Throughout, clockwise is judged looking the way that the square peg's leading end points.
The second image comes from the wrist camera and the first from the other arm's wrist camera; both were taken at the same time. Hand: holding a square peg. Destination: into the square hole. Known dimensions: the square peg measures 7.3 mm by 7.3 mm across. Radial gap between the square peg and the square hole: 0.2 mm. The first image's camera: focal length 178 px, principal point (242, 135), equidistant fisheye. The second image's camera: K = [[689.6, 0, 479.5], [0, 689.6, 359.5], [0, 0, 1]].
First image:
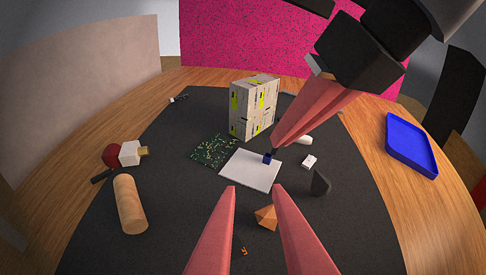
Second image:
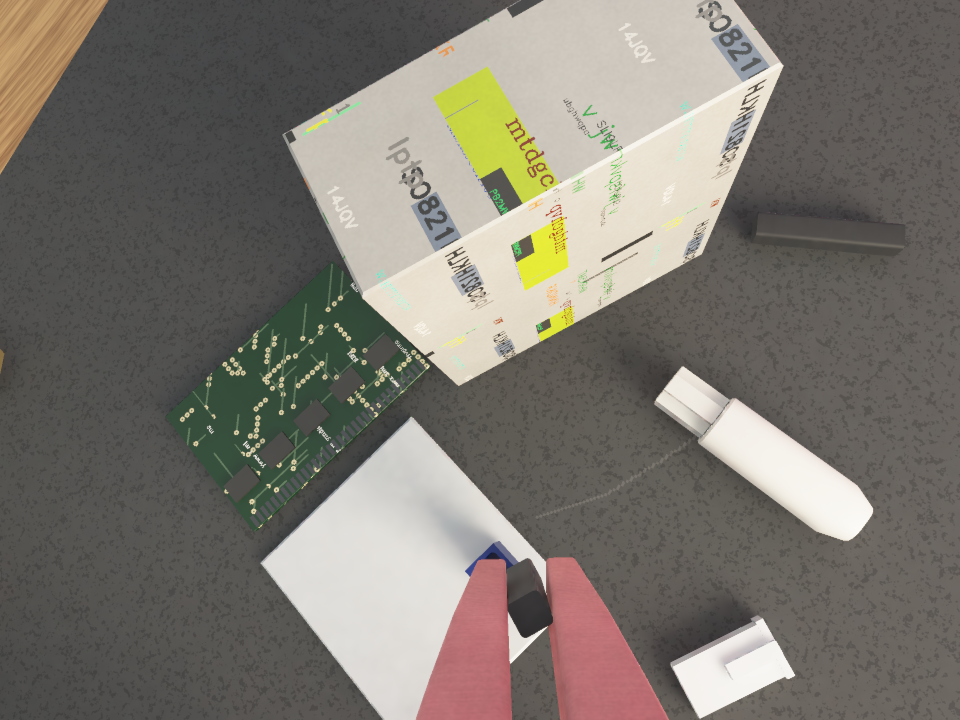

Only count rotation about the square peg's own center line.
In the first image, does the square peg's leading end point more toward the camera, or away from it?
away
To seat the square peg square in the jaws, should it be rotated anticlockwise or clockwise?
clockwise
